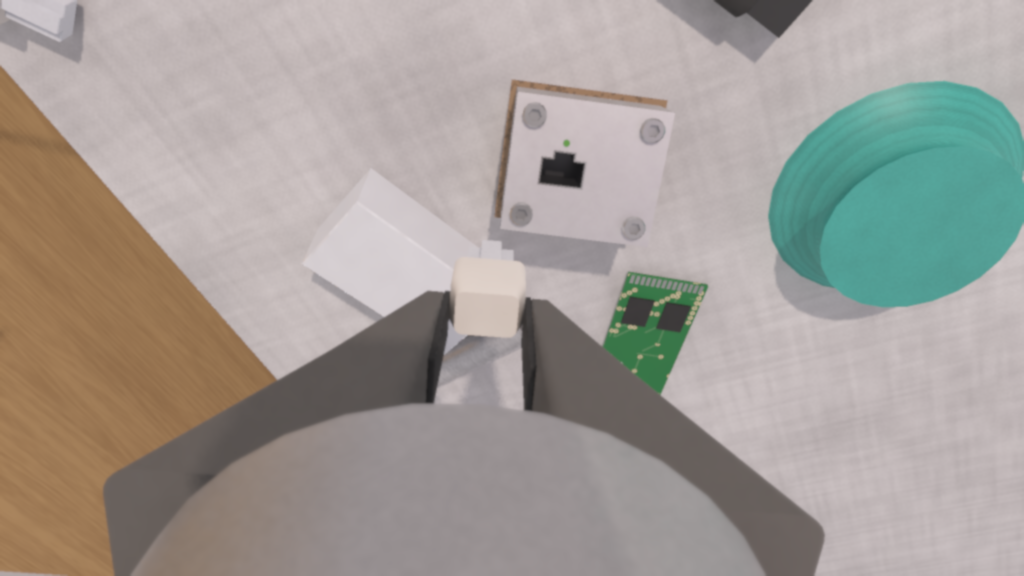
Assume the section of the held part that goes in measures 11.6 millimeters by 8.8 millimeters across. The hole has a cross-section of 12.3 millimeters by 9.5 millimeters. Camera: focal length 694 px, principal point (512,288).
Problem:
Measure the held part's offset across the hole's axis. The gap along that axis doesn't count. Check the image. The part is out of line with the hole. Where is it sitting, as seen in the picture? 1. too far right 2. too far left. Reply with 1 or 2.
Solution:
2
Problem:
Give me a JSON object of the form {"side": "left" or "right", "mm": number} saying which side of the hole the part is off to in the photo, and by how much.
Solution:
{"side": "left", "mm": 20.3}
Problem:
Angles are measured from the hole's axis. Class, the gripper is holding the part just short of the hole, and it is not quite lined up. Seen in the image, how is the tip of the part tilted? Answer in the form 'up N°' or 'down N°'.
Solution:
up 4°
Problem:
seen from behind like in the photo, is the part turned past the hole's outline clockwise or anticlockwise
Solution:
anticlockwise
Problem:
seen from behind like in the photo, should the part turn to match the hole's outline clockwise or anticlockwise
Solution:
clockwise
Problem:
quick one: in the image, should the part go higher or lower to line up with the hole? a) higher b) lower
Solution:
a
